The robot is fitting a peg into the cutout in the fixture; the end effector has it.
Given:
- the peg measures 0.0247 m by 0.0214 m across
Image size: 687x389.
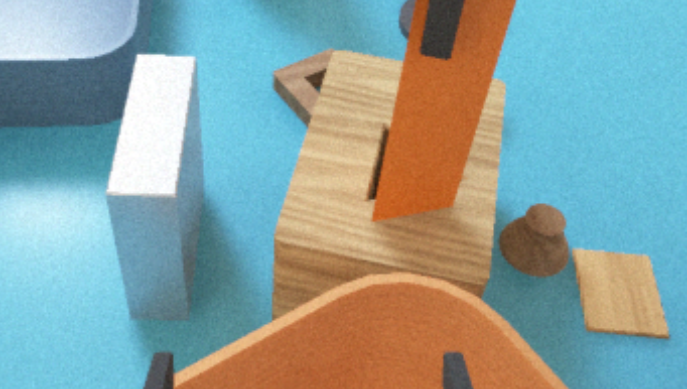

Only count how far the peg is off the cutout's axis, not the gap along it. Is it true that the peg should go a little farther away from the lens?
Yes
